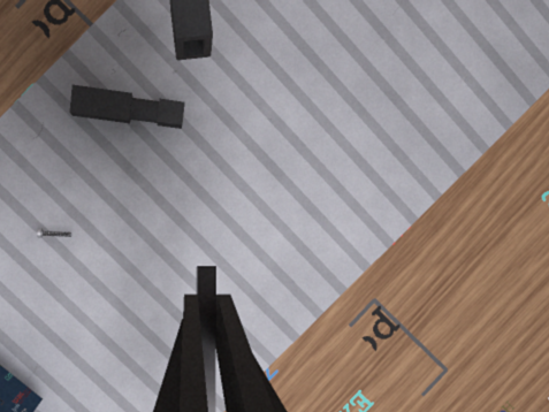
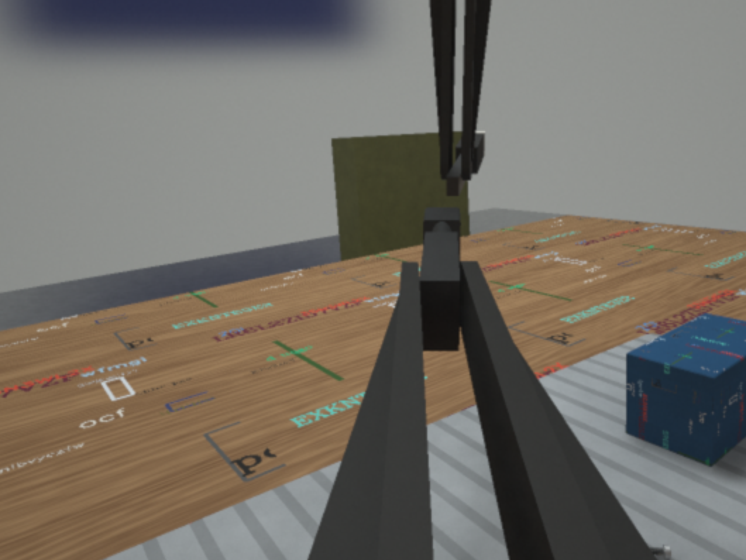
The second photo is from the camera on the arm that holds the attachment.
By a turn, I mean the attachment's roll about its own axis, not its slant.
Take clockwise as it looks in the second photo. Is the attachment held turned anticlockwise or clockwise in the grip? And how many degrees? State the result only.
0.3 deg anticlockwise
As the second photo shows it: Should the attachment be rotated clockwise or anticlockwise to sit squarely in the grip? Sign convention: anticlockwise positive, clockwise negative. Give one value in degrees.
-0.3
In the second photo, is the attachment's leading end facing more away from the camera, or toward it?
away
